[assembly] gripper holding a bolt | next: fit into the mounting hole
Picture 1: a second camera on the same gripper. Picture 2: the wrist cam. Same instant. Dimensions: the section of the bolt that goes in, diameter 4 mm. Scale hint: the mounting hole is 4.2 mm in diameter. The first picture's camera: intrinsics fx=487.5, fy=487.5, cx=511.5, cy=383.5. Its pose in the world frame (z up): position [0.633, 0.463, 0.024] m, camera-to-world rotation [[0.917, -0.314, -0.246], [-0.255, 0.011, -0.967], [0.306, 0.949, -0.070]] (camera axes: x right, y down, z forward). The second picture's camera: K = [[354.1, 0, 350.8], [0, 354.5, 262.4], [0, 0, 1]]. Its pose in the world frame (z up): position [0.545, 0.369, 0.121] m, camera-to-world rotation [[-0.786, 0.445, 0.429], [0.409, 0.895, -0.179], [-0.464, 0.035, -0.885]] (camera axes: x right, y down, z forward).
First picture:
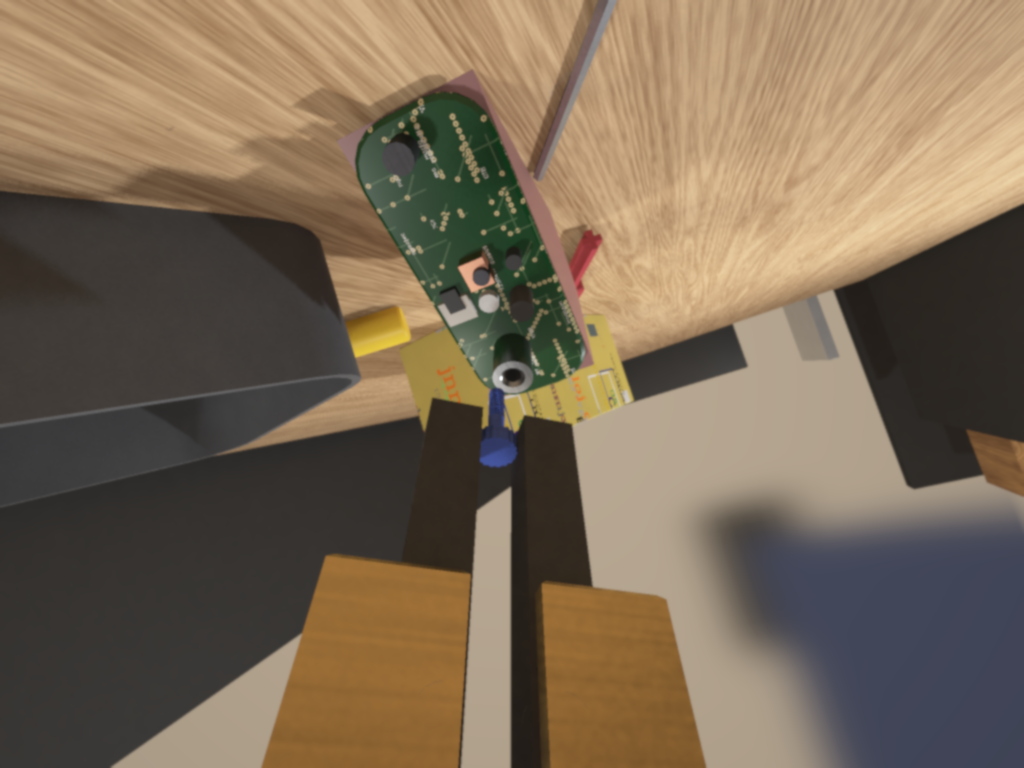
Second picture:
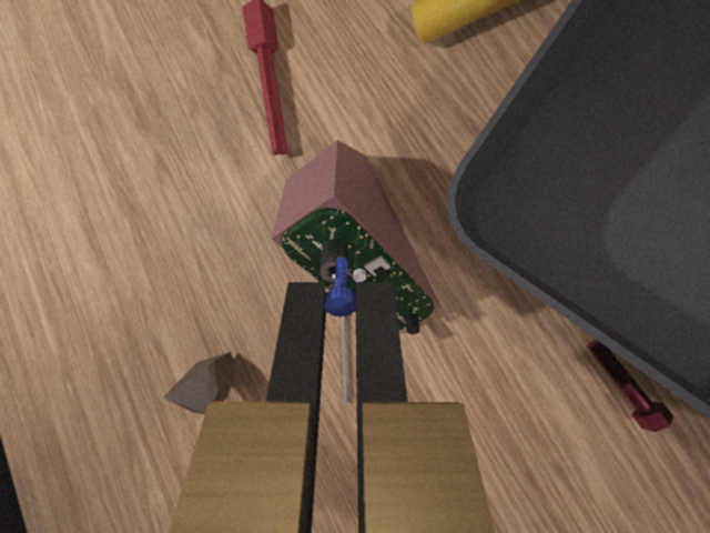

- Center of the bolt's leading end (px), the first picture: [496, 393]
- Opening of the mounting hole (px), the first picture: [512, 377]
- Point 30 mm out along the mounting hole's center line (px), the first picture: [514, 473]
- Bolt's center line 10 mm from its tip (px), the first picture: [496, 420]
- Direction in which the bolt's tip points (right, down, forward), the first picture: [-0.01, -0.64, 0.77]
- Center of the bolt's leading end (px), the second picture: [341, 260]
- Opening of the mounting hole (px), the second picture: [334, 272]
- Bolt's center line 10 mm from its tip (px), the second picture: [341, 282]
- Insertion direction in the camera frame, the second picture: [0.00, -0.69, 0.72]
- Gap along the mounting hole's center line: 0.1 mm
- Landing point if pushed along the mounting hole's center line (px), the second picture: [341, 260]
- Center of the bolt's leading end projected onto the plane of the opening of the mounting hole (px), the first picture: [496, 392]

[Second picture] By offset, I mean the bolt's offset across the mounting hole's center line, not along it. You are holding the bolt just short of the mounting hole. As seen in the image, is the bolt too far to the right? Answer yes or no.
Yes

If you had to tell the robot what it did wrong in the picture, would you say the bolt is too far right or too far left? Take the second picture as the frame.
I'd say it's too far right.

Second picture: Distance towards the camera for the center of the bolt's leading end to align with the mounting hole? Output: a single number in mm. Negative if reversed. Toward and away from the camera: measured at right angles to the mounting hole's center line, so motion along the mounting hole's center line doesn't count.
-5.8

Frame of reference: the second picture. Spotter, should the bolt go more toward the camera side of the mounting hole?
No

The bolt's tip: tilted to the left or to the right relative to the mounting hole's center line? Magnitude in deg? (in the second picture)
0°

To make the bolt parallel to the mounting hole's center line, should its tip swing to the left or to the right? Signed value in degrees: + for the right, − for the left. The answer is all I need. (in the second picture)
0
